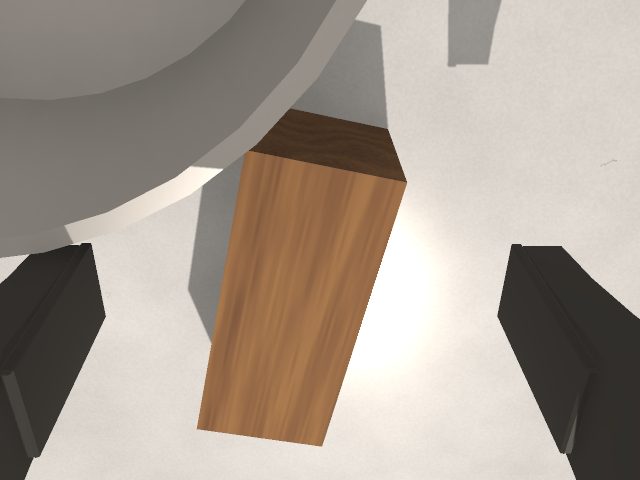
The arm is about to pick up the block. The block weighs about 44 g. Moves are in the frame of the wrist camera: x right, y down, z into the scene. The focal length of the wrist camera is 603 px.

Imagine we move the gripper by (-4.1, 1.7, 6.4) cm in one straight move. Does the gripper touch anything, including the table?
Yes.

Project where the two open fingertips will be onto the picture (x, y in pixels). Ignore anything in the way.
(38, 324) and (294, 323)

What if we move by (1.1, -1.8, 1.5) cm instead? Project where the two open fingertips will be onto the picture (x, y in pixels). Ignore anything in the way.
(180, 187) and (534, 189)

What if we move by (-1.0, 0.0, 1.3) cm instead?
(75, 274) and (437, 274)

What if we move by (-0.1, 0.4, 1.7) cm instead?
(125, 292) and (473, 292)
